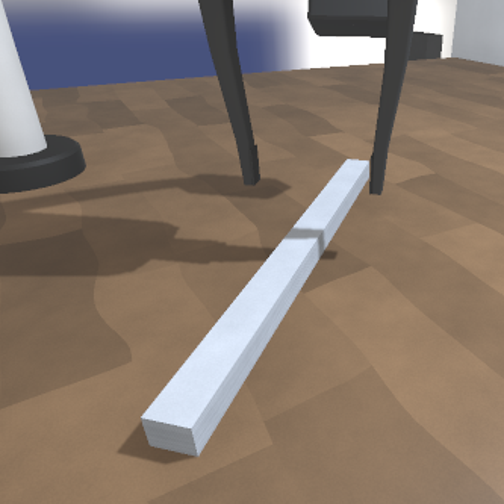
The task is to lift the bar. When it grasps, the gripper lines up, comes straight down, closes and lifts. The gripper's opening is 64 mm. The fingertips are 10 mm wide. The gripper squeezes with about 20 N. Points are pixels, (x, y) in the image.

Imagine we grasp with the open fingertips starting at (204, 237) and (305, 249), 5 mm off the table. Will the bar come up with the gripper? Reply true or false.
false
